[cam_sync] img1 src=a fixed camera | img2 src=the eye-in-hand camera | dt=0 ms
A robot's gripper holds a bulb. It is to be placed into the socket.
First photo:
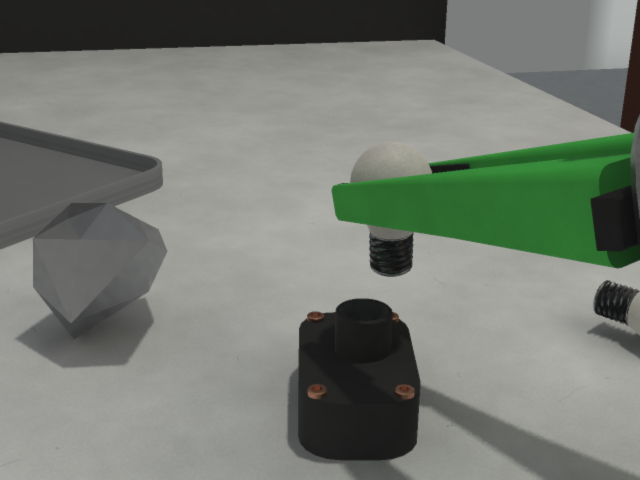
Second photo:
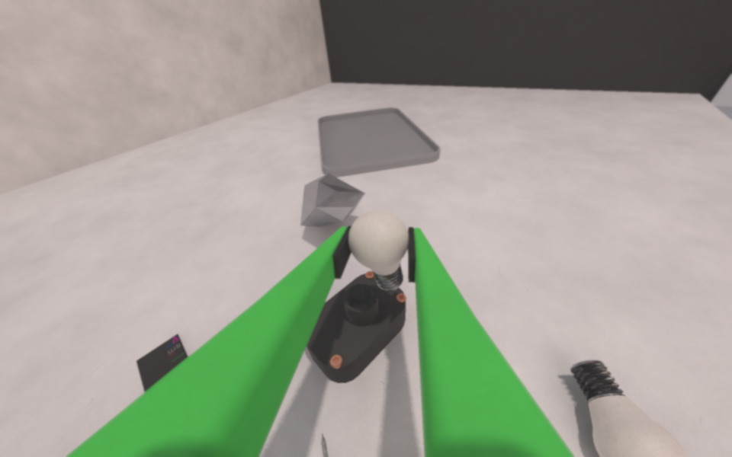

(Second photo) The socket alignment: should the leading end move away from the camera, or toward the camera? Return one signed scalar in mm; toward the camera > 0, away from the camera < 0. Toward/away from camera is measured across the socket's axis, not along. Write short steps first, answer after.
The second photo: leading end at (389, 279), socket at (360, 296)
The first photo: leading end at (391, 266), socket at (364, 310)
Let g be the gap along the axis, d the offset away from the second photo's camera, and s the offset to the right in the second photo
s ≈ 15.8 mm
In the second photo it looks 5.6 mm out along the axis: 0.59 g + 0.8 d - 0.08 s = 5.6
In the first photo it looks 14.3 mm out along the axis: 0.9 g + 0.27 d + 0.35 s = 14.3
Solving: g = 9.2 mm, d = 1.8 mm
So: 1.8

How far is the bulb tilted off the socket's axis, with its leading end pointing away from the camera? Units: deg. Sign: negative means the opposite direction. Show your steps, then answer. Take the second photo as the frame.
Leading end at (389, 279)
30 mm back along its center line: (378, 238)
If it were straight, that would be at (388, 234)
The difference has a component of 3.1 px toward the camera
At about 1.57 px/mm, that's 3.1 / 1.57 = 2.0 mm
Its rear end leans asin(2.0 / 30) = 4° that way, so its leading end points away from the camera
So: 4

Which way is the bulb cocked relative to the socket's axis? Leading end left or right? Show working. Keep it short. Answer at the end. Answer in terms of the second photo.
Leading end at (389, 279)
30 mm back along its center line: (378, 238)
If it were straight, that would be at (388, 234)
The difference has a component of 10.7 px left
At about 2.38 px/mm, that's 10.7 / 2.38 = 4.5 mm
Its rear end leans asin(4.5 / 30) = 9° that way, so its leading end points right
So: Right

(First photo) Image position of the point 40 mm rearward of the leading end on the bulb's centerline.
(391, 152)

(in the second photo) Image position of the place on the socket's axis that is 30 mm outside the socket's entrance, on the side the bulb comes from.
(353, 255)

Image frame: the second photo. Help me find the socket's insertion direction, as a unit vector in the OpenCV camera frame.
[0.08, 0.77, 0.63]

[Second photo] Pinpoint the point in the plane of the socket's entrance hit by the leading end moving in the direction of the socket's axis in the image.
(390, 291)

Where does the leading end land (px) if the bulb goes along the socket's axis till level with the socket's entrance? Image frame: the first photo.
(389, 292)

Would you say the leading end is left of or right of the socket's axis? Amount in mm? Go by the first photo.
Right, 7.9 mm

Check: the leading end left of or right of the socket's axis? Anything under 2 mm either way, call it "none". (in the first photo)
Right
